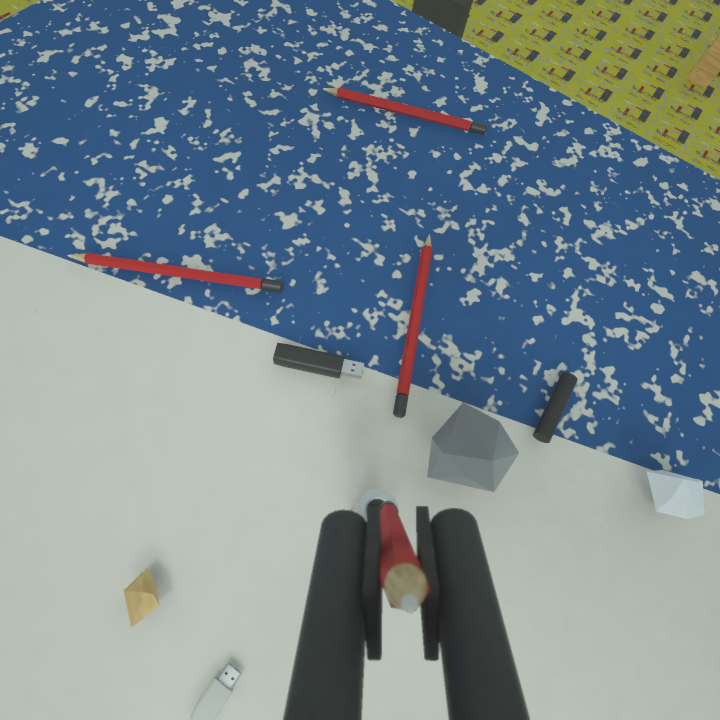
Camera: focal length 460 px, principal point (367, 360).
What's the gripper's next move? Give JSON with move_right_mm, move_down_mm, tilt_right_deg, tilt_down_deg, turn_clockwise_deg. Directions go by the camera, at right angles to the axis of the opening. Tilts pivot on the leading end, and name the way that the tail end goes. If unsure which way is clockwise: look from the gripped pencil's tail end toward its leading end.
{"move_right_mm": -2.8, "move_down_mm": -0.6, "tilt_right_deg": 7, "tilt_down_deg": -10, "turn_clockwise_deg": 0}

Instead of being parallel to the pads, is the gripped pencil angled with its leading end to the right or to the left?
Left

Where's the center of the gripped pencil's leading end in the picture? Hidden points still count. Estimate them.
(388, 510)

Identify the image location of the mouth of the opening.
(377, 510)

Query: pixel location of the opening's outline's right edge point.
(389, 510)

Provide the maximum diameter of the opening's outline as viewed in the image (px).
24

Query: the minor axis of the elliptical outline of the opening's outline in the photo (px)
22

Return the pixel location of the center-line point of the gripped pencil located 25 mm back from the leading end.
(389, 517)

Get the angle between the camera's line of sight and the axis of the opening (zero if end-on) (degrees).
8

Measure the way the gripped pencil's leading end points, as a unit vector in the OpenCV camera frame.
[0.02, 0.22, 0.97]

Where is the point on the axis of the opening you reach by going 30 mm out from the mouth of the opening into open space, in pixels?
(388, 503)

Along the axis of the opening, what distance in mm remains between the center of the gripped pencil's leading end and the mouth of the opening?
Can't tell exactly when looking along the axis: probably 7 to 28 mm. A look from the side would help.

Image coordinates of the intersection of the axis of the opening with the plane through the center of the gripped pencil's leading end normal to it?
(381, 508)

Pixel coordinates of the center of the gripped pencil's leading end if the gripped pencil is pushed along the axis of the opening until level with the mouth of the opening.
(384, 511)
